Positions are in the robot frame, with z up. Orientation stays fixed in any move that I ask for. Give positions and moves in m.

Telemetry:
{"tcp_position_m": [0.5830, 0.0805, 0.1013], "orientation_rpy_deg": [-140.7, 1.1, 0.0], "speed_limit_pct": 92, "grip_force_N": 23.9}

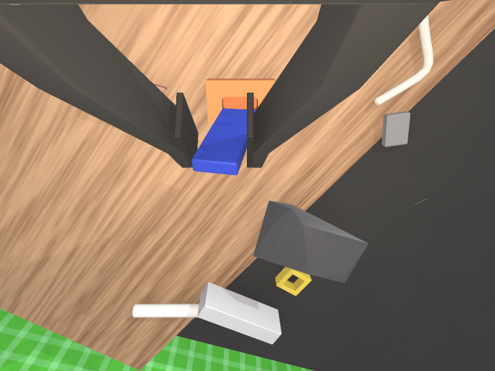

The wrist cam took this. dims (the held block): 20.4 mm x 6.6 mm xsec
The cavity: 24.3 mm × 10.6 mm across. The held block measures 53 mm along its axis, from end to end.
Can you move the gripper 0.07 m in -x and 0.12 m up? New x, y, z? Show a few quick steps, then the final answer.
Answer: Now at [0.5830, 0.0805, 0.1013]
Move by [-0.0700, 0.0000, 0.1200]
x: 0.5830 - 0.0700 = 0.5130
y: 0.0805 + 0.0000 = 0.0805
z: 0.1013 + 0.1200 = 0.2213
Final answer: [0.5130, 0.0805, 0.2213]
